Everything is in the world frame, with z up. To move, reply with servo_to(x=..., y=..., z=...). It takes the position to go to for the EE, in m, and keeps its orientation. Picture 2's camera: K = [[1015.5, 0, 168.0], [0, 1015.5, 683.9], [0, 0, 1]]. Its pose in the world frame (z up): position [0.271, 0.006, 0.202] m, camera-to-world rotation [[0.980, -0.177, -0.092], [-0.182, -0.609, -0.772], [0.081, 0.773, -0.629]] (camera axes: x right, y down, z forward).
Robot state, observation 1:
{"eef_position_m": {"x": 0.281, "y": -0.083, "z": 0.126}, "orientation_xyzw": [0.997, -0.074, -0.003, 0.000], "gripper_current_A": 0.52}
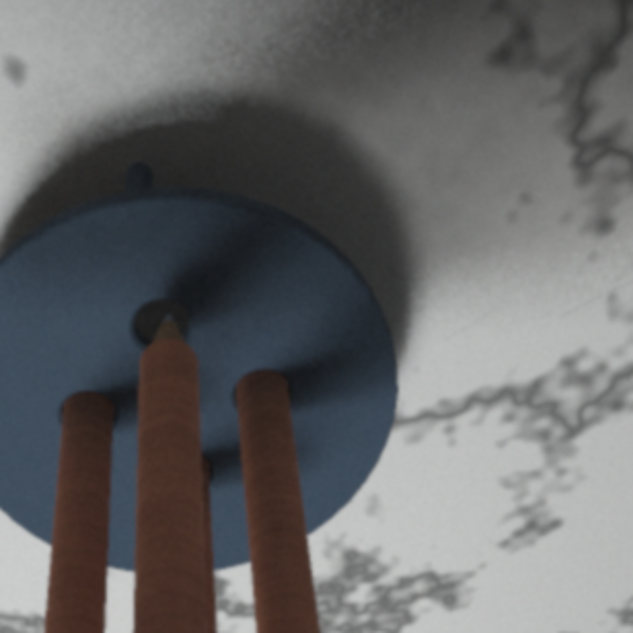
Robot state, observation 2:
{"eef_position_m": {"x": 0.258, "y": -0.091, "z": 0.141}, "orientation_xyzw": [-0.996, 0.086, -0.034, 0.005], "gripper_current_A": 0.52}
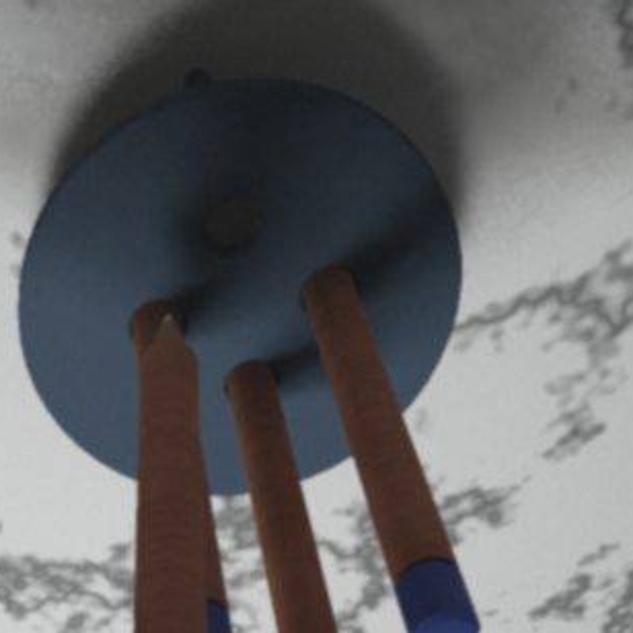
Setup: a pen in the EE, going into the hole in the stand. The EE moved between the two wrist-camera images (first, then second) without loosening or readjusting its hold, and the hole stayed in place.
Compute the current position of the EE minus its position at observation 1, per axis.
{"x": -0.023, "y": -0.008, "z": 0.015}
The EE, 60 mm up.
servo_to(x=0.258, y=-0.091, z=0.201)
